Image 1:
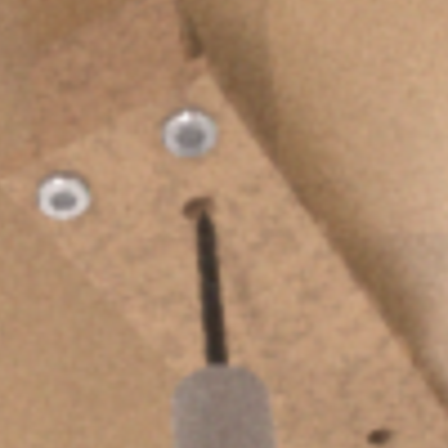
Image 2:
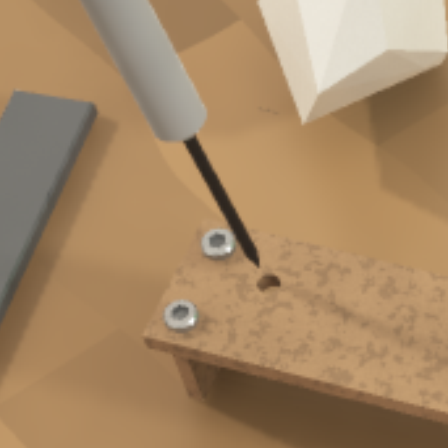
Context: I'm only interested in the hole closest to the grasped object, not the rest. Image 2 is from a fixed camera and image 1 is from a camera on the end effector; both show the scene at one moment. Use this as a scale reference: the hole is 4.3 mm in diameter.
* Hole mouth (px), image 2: (268,283)
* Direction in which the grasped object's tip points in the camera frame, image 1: [-0.08, -0.62, 0.78]
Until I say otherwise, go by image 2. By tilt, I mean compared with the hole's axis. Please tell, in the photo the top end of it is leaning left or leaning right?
left
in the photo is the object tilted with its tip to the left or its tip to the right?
right
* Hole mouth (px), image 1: (199,209)
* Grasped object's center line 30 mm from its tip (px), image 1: (217,364)
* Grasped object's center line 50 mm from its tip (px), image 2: (147,61)
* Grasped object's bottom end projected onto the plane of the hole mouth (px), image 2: (262,276)
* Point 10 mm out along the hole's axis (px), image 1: (208,269)
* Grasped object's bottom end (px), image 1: (203,212)
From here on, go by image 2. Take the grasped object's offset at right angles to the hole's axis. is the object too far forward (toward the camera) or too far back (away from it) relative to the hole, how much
too far back, 2.1 mm
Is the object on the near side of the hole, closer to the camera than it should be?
No
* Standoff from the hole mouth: 2.8 mm
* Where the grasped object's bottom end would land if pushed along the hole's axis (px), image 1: (201,196)
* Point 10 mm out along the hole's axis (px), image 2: (258,250)
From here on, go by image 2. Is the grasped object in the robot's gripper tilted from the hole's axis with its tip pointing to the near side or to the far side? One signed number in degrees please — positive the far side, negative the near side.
-10
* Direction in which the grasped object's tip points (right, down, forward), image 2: [0.24, 0.58, 0.78]
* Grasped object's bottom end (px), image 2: (259,267)
